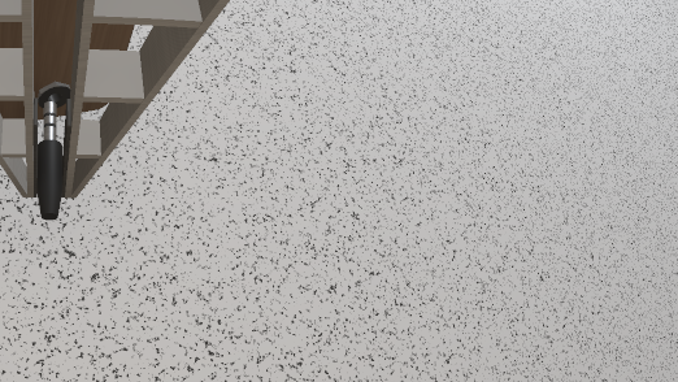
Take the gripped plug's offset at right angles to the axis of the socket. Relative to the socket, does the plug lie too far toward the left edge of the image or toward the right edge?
It lies too far toward the left edge.

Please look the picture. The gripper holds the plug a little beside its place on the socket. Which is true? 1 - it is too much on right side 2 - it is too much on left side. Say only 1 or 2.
2

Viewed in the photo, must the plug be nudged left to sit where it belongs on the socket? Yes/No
No

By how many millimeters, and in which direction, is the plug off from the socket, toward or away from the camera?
1.5 mm toward the camera

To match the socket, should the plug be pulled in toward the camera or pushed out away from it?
Pushed out

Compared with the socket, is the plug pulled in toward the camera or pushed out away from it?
Pulled in

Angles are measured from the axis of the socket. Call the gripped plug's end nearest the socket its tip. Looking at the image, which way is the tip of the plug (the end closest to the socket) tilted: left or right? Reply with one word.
right

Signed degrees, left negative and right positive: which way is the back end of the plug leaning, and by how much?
-17°

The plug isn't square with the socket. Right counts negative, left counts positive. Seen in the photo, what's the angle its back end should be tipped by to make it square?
-17°
